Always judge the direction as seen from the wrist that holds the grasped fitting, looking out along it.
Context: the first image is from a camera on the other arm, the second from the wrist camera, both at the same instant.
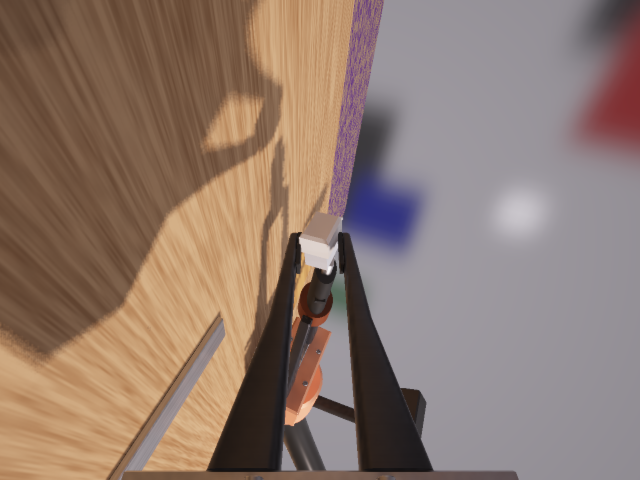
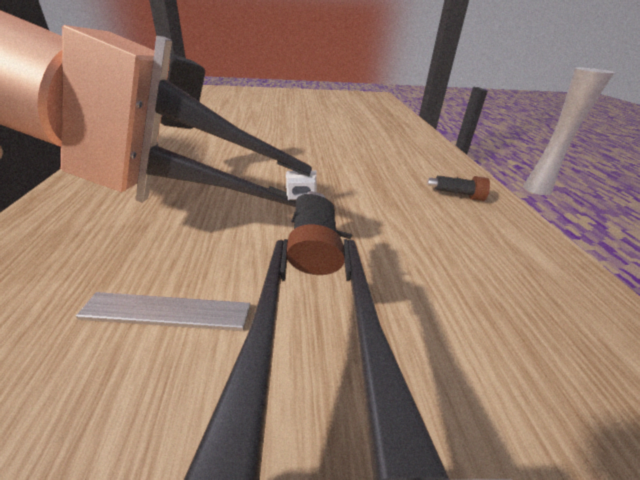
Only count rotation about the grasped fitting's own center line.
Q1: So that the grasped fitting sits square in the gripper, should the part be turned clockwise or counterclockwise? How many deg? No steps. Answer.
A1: counterclockwise, 19°
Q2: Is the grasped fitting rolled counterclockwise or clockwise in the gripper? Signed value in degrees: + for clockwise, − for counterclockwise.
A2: 19
